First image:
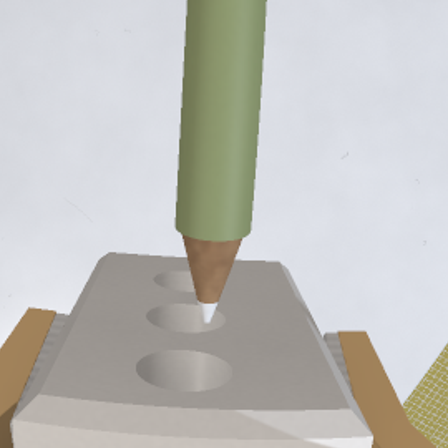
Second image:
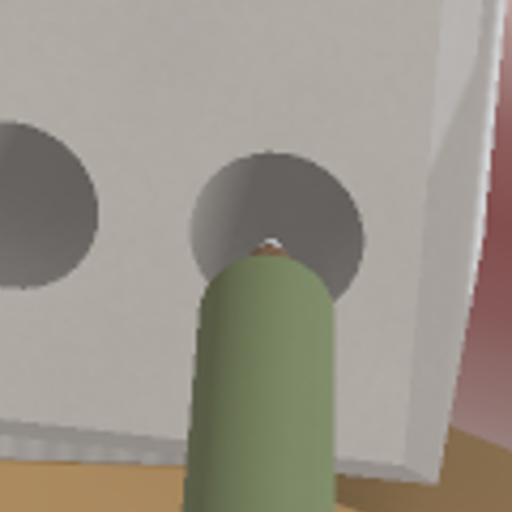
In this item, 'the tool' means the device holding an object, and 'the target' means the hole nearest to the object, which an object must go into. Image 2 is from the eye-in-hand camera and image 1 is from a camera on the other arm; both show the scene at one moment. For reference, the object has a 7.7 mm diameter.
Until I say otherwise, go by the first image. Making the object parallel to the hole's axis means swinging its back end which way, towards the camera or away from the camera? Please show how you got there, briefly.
If it were straight, the object would be seen about 68° from end-on
It's seen about 63° from end-on
Its back end leans 68 - 63 = 5° towards the camera, so its leading end points away from the camera
Answer: Away
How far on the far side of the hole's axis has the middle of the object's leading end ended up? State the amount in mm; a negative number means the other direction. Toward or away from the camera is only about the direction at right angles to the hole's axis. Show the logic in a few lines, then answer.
The first image: leading end at [206, 321], hole at [184, 369]
The second image: leading end at [270, 244], hole at [276, 236]
Let g be the gap along the axis, d the offset away from the first image's camera, and s the offset to the right in the first image
s ≈ 2.0 mm
In the first image it looks 5.3 mm out along the axis: 0.9 g + 0.44 d - 0.01 s = 5.3
In the second image it looks -0.2 mm across the axis (right is positive): -0.98 d - 0.19 s = -0.2
Solving: g = 6.0 mm, d = -0.2 mm
Answer: -0.2
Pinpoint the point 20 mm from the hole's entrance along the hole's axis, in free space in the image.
[195, 192]
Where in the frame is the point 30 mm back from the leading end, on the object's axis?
[224, 35]
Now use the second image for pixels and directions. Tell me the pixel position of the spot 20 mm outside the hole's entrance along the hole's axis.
[234, 373]
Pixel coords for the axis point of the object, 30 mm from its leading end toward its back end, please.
[259, 473]
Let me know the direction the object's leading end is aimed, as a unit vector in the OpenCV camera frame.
[-0.03, -0.57, 0.82]
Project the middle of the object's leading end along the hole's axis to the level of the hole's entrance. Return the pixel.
[282, 205]
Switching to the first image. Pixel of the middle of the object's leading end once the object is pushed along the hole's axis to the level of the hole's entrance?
[202, 371]
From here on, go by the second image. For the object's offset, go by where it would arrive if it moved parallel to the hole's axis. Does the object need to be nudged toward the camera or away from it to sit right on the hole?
Away from it
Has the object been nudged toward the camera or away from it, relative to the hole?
Toward it
